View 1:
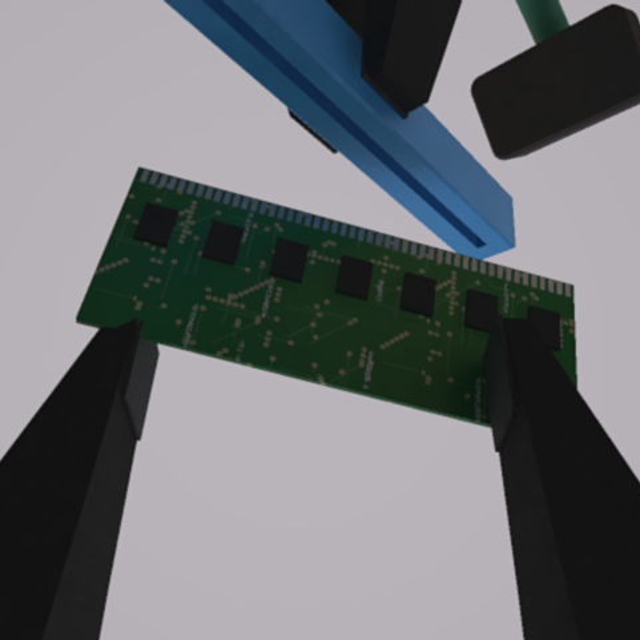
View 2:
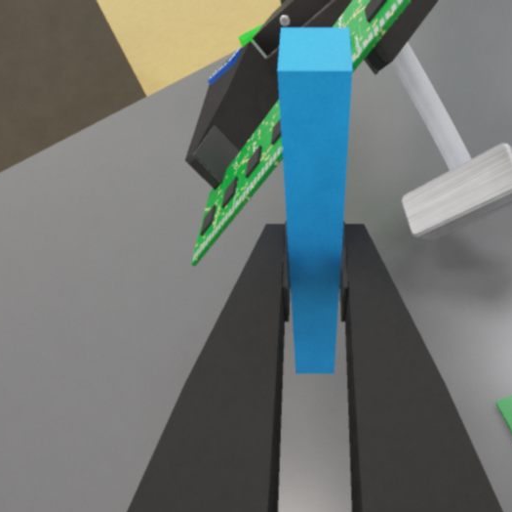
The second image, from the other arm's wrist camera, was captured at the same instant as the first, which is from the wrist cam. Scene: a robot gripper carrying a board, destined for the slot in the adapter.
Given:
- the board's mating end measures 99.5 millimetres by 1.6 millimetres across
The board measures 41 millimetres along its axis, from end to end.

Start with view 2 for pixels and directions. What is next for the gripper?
Tilt the board's back end 9° closer to the camera, pivoting on its leading end. Twist it 37° clockwise, as seen from its back end. Shift the board 10.5 mm right and 13.7 mm farther from the camera. Then guide it straight in.
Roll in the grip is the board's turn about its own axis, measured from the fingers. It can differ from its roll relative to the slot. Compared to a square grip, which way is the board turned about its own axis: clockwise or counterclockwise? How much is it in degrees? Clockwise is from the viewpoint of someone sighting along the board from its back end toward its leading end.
12° clockwise
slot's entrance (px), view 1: (357, 133)
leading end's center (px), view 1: (360, 228)
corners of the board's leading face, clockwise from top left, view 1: (150, 169), (562, 281), (559, 285), (150, 174)
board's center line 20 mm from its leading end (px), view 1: (348, 300)
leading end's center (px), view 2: (280, 157)
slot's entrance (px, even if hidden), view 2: (316, 224)
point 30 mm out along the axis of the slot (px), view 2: (316, 154)
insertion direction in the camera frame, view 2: [0.00, 0.78, -0.63]
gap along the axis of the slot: 11.4 mm
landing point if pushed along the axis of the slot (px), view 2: (278, 186)
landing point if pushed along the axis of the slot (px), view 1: (362, 187)
